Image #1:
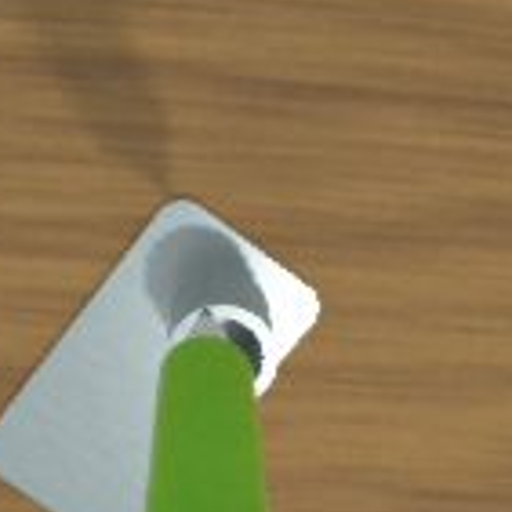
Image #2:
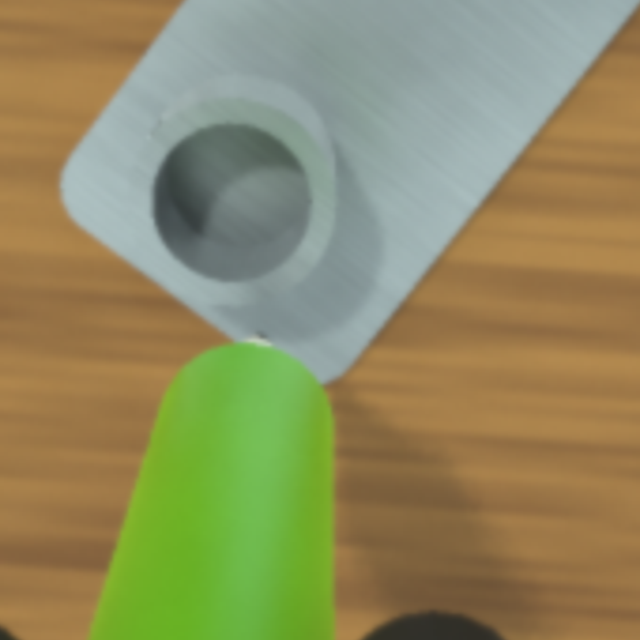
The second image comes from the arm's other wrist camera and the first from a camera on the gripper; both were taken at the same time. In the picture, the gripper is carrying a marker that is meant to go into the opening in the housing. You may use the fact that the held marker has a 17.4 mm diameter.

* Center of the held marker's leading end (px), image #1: (205, 311)
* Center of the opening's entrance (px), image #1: (221, 358)
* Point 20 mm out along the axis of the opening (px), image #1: (222, 393)
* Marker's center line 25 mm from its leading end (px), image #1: (205, 354)
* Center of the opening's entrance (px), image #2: (231, 203)
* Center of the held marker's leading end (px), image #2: (259, 340)
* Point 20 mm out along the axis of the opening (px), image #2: (223, 232)
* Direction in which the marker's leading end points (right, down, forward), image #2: [0.00, -0.28, 0.96]
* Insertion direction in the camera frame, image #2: [0.00, -0.28, 0.96]
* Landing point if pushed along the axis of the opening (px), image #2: (261, 322)
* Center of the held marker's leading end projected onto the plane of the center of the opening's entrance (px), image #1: (205, 296)
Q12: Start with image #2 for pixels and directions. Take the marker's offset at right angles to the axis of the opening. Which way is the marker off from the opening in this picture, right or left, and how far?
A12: Right, 3.5 mm
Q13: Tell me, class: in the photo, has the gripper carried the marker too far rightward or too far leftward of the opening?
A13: It has carried it too far rightward.
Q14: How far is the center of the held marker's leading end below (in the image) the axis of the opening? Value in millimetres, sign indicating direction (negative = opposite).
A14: 14.6
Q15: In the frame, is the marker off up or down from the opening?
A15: down
